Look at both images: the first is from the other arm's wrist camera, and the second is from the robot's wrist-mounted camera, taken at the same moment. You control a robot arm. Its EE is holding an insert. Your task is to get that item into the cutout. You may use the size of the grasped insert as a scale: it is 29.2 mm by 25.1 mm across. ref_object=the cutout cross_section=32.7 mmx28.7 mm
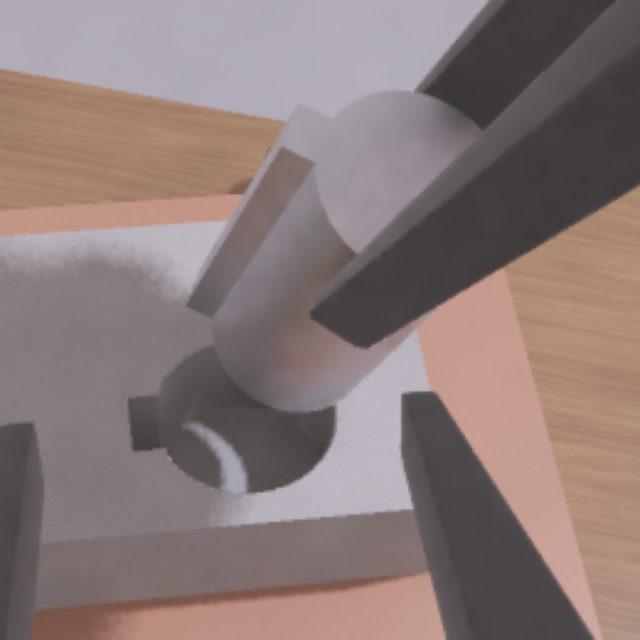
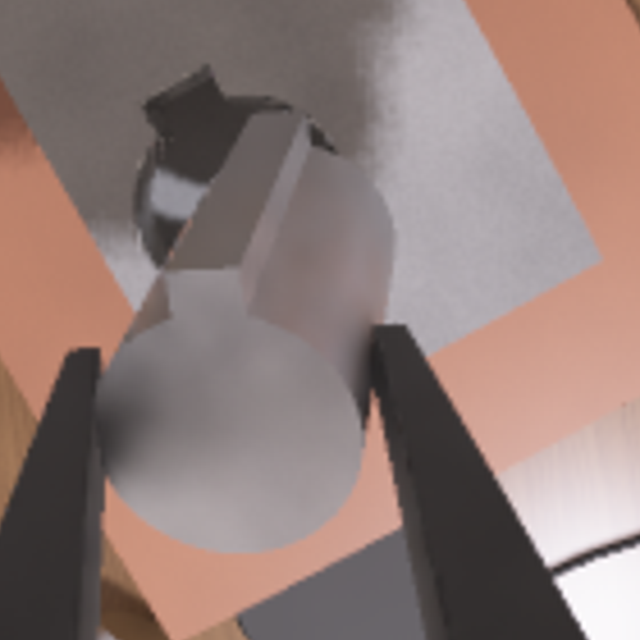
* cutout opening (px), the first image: [245, 413]
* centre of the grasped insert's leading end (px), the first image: [291, 333]
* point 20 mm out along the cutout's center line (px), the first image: [250, 340]
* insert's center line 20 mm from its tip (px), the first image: [335, 281]
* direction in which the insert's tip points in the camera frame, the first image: [-0.28, 0.26, 0.92]
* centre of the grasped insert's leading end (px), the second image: [293, 241]
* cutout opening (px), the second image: [241, 203]
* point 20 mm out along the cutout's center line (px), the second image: [233, 210]
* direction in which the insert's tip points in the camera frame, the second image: [0.14, -0.48, 0.87]
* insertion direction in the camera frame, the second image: [0.02, -0.19, 0.98]
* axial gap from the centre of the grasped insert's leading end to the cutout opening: 15 mm
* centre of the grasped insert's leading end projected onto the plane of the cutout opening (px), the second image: [294, 234]
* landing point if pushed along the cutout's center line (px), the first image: [285, 387]
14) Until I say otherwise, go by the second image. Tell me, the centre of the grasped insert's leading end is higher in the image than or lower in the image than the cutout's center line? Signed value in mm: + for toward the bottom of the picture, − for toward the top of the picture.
4
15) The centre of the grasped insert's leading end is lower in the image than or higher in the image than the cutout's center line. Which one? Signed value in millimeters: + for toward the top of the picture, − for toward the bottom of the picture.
-4
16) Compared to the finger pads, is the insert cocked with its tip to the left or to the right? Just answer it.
right
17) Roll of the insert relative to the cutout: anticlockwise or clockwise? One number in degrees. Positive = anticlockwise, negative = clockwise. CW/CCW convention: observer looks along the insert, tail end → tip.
-25
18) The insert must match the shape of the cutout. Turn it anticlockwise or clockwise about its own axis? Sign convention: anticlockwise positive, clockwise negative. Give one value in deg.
25
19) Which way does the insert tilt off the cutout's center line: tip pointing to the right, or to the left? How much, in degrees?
7 degrees right
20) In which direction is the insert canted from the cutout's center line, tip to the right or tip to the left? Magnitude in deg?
7 degrees right
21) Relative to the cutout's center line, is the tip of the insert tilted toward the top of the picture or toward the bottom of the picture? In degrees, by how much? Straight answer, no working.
18 degrees up
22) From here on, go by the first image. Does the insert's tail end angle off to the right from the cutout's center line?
yes
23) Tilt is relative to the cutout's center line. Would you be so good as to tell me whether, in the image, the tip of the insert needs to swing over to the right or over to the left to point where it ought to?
It needs to swing 15° over to the right.
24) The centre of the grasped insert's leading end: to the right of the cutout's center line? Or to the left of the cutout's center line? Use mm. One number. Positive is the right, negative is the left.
6
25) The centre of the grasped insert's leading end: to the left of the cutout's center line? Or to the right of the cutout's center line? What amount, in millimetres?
6 mm right
